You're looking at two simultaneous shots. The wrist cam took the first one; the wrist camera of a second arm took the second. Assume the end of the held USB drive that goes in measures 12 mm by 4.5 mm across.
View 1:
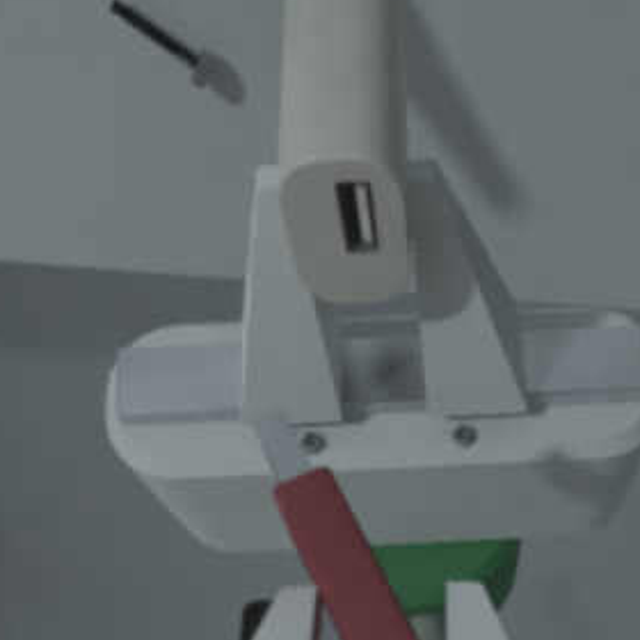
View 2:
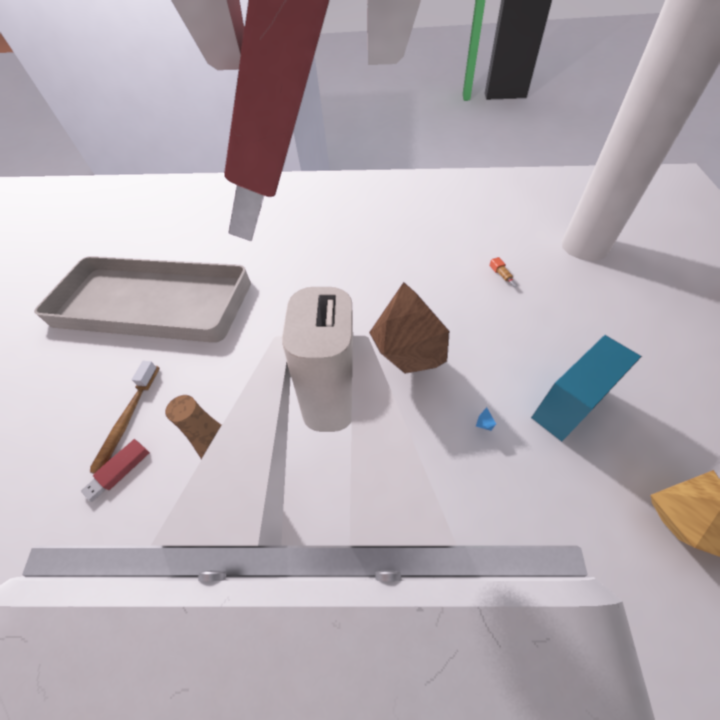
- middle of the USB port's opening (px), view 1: (358, 219)
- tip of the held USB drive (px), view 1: (275, 437)
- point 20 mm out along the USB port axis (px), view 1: (358, 322)
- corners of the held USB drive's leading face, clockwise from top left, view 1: (250, 418), (281, 406), (297, 453), (269, 465)
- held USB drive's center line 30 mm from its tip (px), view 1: (363, 611)
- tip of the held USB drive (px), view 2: (245, 218)
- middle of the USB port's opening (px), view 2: (326, 310)
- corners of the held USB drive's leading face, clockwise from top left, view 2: (240, 196), (262, 204), (251, 243), (227, 234)
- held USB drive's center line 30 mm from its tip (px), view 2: (283, 42)
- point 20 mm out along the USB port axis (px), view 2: (320, 251)
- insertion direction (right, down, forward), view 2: [0.00, 0.59, 0.81]
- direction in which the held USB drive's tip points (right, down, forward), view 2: [-0.41, 0.49, 0.77]
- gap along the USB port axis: 33.3 mm
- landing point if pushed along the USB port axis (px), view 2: (276, 330)
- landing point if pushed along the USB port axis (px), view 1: (282, 262)

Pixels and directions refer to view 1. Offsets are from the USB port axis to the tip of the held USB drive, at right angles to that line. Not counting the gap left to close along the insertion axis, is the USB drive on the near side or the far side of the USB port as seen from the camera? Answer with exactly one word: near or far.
far

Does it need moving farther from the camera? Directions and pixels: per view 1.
No.

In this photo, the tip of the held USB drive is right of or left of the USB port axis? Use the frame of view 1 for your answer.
left

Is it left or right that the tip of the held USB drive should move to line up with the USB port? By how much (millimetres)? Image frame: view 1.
right, 11.3 mm

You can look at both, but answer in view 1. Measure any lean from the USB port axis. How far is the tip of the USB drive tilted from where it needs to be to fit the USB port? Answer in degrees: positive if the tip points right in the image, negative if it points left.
-24.4°

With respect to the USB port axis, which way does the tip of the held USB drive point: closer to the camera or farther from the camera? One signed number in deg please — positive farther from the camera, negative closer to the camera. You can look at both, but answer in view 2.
9.4
